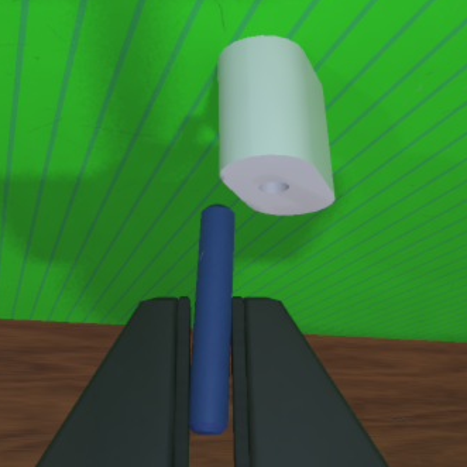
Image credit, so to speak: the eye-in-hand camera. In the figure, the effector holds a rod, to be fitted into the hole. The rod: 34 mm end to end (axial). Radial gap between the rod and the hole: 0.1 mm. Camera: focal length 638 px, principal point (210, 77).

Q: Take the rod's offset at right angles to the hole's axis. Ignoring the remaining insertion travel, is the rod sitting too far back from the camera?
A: No.
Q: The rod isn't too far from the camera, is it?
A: No, it isn't.
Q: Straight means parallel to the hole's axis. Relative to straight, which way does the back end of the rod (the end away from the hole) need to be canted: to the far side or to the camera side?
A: Far side
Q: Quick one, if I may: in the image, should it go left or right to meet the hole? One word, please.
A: right
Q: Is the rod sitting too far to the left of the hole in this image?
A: Yes
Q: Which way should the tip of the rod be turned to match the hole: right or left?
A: Left
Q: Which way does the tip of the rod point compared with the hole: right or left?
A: Right
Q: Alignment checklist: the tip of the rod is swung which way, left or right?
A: right
